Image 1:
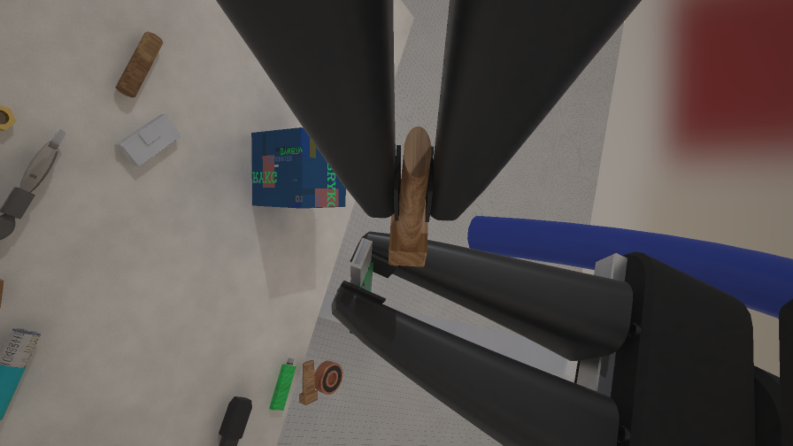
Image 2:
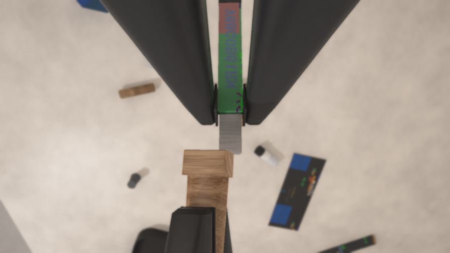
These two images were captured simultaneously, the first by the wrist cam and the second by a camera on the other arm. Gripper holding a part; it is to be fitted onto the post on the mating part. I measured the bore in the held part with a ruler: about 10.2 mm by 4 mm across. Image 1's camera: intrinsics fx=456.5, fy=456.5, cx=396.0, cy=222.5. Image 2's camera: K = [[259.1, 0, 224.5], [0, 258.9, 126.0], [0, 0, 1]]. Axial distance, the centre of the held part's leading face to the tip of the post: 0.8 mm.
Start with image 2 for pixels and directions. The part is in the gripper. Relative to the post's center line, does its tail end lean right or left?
Left

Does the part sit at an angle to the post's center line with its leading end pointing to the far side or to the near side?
Near side

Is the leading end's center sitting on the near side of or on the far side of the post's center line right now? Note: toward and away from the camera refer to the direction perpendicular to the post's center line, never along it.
Near side

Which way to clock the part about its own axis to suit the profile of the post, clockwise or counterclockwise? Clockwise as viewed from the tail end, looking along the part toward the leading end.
Clockwise
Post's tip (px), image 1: [361, 252]
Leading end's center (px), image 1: [407, 240]
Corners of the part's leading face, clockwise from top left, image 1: [391, 215], [425, 218], [424, 267], [388, 265]
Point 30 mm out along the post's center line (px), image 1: [362, 201]
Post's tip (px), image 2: [230, 154]
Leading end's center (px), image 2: [209, 151]
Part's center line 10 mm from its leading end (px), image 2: [207, 178]
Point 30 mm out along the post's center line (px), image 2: [230, 232]
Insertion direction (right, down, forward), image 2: [0.00, -0.96, 0.28]
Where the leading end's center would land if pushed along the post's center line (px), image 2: [209, 149]
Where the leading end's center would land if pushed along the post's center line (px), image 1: [407, 242]

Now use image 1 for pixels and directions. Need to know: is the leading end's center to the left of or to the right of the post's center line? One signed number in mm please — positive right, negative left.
12.8

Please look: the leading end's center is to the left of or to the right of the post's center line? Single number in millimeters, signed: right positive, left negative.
12.8
